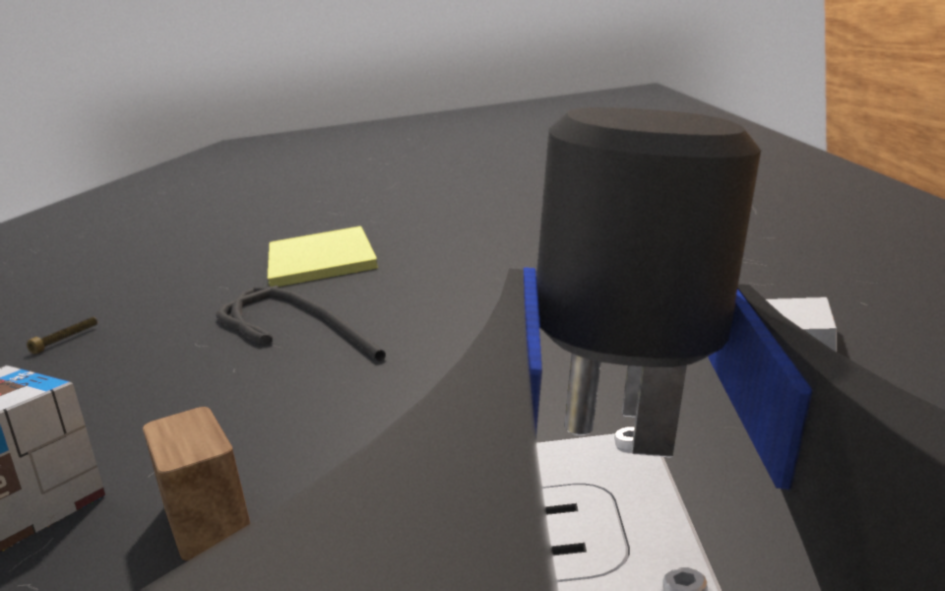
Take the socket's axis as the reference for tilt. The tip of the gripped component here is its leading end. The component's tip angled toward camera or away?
away
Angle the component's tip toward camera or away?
toward
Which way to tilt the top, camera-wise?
Away from the camera.
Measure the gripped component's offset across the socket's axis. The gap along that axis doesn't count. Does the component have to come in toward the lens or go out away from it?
out
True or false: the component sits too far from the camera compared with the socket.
False
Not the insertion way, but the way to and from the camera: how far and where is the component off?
4.5 mm too close to the camera
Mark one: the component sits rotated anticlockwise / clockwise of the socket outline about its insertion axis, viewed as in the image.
clockwise
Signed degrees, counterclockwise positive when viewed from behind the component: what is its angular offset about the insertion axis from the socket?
-3
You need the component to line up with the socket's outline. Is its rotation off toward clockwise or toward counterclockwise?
It's off toward clockwise.
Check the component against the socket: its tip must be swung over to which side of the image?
Right
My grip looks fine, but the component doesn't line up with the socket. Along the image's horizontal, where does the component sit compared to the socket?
To the right of it.
